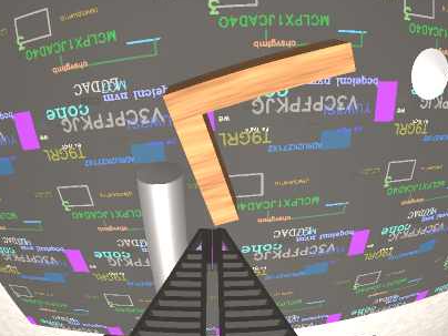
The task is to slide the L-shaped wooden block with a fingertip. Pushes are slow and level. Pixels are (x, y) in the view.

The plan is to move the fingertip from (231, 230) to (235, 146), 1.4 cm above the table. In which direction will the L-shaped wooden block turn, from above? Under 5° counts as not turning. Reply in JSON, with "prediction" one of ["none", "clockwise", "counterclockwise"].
{"prediction": "none"}
